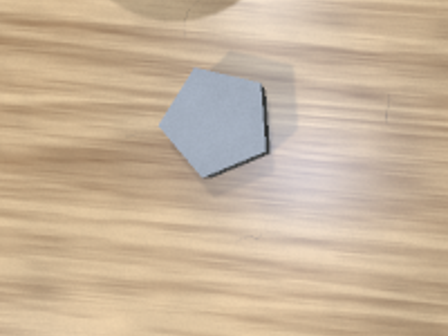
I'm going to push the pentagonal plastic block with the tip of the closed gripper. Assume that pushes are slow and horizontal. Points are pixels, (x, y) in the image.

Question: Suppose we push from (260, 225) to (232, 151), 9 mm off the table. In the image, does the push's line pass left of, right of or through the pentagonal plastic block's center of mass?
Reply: Through it

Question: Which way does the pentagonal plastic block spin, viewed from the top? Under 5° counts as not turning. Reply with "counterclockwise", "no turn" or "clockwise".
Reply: no turn
